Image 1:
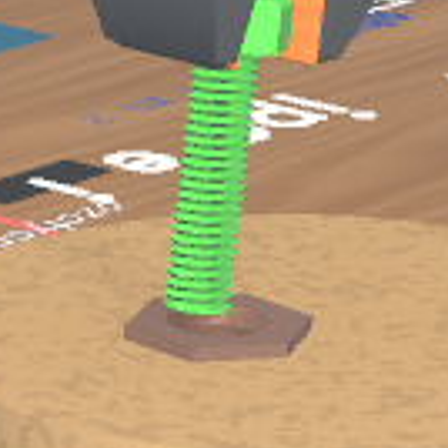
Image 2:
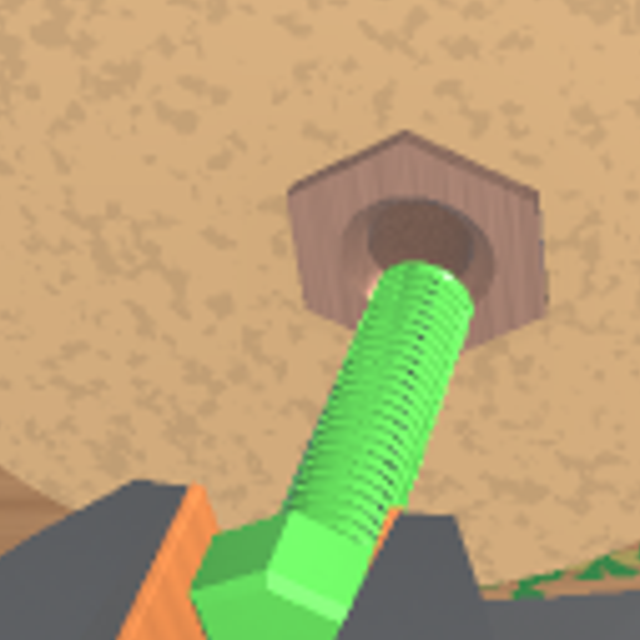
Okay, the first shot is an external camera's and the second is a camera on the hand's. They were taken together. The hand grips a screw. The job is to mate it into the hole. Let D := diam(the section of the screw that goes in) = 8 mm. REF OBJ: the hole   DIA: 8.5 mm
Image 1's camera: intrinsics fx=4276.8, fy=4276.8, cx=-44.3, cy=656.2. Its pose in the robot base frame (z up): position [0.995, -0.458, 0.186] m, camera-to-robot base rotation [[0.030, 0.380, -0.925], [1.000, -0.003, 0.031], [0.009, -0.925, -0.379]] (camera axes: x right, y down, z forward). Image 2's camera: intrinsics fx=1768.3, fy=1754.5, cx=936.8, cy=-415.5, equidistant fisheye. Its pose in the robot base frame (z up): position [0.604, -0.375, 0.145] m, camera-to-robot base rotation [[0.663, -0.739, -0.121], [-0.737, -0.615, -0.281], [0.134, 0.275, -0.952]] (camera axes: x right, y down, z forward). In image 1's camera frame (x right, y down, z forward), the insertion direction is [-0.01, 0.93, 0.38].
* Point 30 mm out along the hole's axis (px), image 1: (227, 66)
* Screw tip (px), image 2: (425, 298)
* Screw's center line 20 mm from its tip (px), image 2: (357, 473)

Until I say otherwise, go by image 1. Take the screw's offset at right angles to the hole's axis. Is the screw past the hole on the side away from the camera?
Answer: Yes

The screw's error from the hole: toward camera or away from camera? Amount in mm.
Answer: Away from camera, 2.2 mm.
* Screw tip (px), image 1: (195, 308)
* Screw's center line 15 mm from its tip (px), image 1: (211, 181)
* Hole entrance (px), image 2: (417, 259)

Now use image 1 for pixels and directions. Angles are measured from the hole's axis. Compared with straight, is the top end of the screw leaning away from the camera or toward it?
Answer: Away

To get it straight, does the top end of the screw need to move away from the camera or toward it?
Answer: Toward
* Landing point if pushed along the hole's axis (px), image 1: (195, 313)
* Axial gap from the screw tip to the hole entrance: 0.7 mm
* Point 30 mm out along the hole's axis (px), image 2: (368, 536)
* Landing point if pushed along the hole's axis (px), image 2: (426, 293)

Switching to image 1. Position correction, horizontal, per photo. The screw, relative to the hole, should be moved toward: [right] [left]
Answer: Right
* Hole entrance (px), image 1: (218, 320)

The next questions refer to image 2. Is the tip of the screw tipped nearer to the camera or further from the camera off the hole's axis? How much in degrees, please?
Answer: 3° nearer

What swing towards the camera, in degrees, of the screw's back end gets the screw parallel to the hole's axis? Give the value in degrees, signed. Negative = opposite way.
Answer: 3
